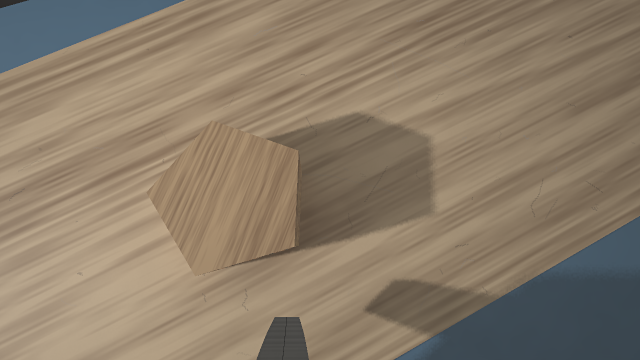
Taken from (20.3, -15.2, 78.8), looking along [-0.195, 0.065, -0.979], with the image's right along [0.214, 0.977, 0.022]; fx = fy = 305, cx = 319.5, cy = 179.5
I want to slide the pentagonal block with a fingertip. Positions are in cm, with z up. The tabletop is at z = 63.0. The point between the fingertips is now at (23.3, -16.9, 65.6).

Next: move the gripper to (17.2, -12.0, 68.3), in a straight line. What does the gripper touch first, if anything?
Nothing

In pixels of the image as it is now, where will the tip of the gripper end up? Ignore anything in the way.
(381, 138)
